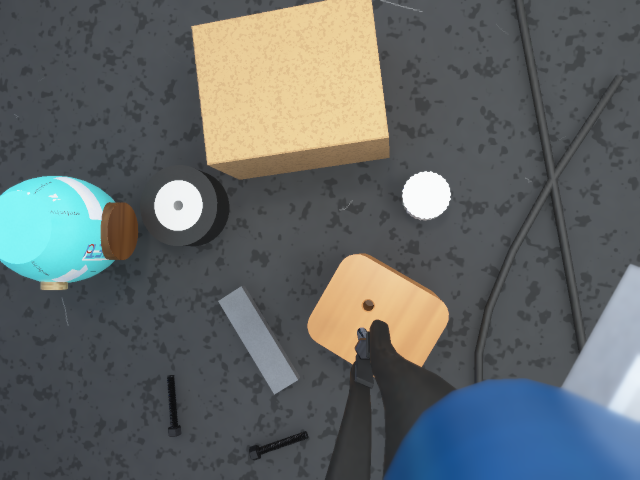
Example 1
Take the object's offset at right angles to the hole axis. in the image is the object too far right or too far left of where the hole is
too far left
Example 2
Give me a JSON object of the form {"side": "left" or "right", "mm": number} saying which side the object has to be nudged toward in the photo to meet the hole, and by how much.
{"side": "right", "mm": 2}
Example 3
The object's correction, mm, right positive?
2 mm
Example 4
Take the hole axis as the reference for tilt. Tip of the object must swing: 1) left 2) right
2
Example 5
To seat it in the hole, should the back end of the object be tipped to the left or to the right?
left
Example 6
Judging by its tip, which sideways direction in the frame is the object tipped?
Left
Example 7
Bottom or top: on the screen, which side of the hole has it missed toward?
bottom
